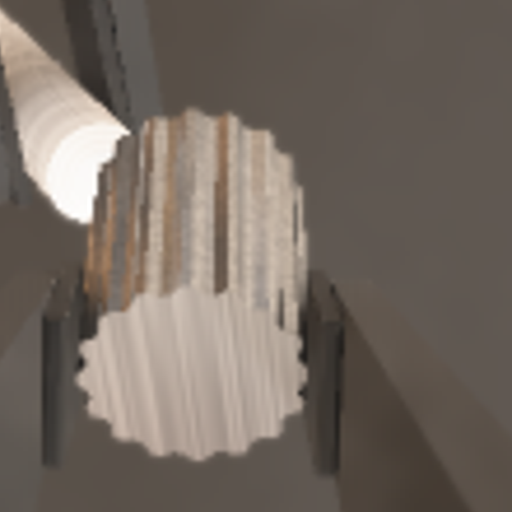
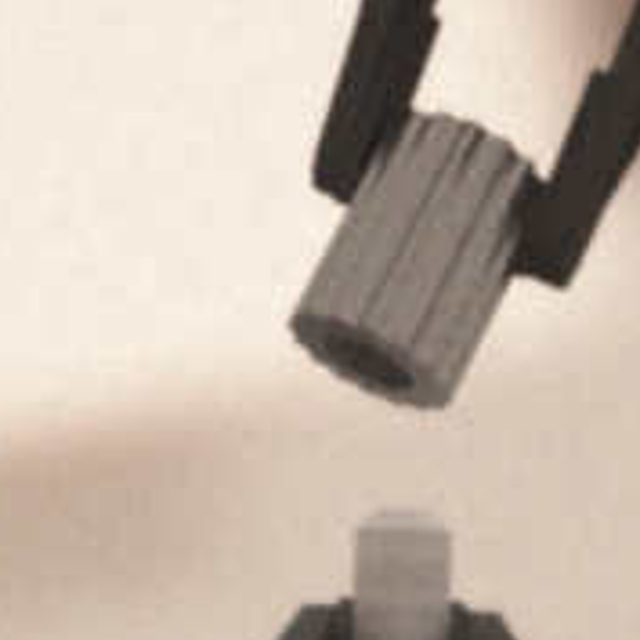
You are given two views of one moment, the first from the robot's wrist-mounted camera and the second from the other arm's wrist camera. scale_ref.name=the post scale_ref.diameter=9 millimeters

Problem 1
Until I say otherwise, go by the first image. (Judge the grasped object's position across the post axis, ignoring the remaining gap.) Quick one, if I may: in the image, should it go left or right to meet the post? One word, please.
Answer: left

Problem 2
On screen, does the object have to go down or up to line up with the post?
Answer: Down

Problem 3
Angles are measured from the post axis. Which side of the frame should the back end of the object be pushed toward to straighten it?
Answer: Right

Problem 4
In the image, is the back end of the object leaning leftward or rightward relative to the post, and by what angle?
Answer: Leftward, 21°

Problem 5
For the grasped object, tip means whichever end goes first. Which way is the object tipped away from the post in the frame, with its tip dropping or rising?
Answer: rising
